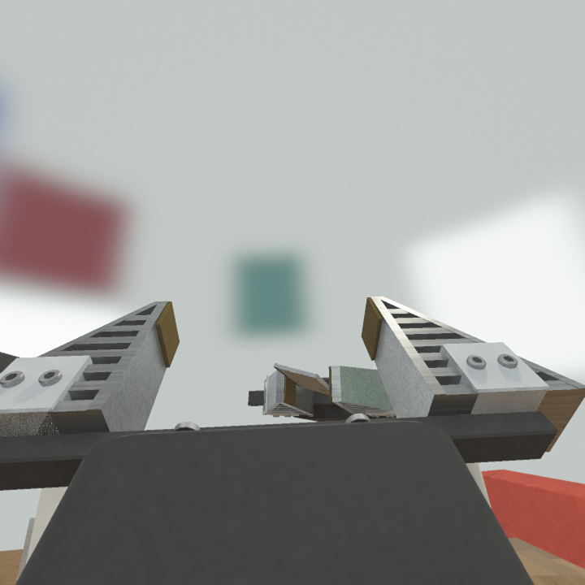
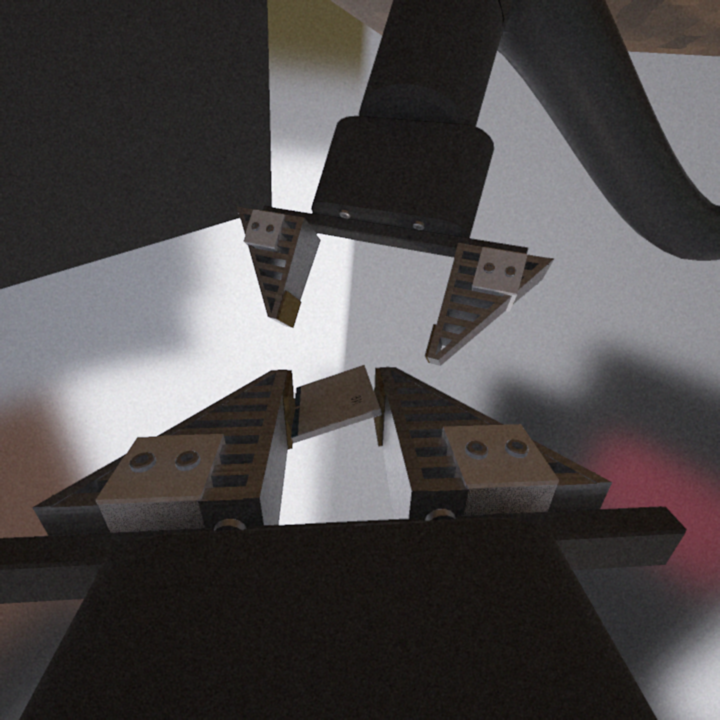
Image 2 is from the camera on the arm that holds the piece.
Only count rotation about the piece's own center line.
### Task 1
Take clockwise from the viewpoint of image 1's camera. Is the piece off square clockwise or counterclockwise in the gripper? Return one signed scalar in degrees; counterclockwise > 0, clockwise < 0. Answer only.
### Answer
-17.3
